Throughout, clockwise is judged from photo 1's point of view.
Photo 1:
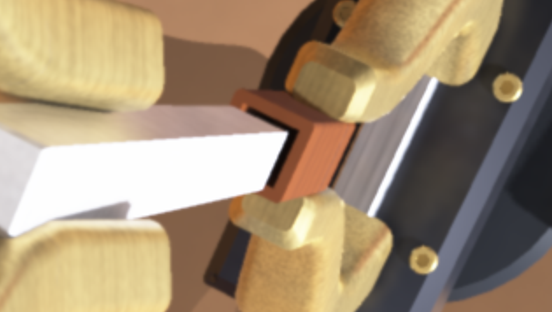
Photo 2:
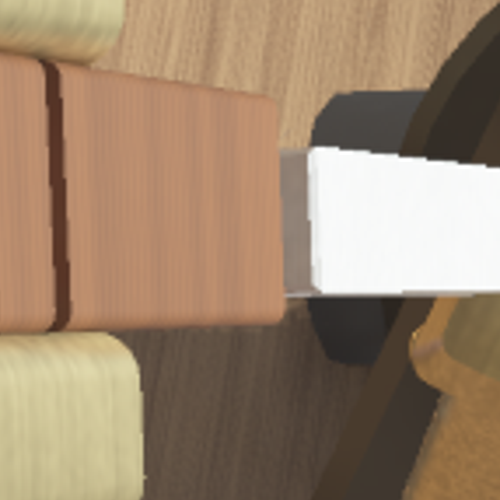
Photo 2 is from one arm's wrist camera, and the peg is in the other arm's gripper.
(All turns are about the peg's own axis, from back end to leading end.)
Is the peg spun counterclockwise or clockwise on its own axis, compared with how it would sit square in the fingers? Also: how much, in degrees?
27.7 degrees clockwise
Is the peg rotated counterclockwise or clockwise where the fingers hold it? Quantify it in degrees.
27.7 degrees clockwise
